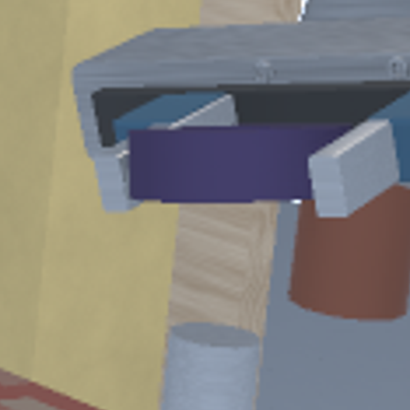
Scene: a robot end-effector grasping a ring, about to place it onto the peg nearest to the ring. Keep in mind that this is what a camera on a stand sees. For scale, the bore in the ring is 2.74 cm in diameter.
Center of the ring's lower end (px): (241,195)
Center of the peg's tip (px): (215,334)
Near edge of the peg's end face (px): (214,346)
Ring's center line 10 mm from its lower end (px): (239,145)
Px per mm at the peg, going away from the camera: 1.2
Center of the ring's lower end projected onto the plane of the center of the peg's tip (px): (224,343)
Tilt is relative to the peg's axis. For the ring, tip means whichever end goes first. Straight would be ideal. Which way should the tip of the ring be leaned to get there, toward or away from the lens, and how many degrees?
Away from the lens, 7°
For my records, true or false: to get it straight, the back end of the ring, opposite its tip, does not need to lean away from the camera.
True
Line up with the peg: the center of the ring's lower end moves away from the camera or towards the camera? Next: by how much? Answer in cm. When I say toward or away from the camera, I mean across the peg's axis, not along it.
Can't tell exactly from this view: somewhere between 0.4 cm away and 1.7 cm away. A closer look or another angle would help.
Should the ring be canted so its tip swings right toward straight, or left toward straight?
Left
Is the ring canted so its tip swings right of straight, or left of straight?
Right
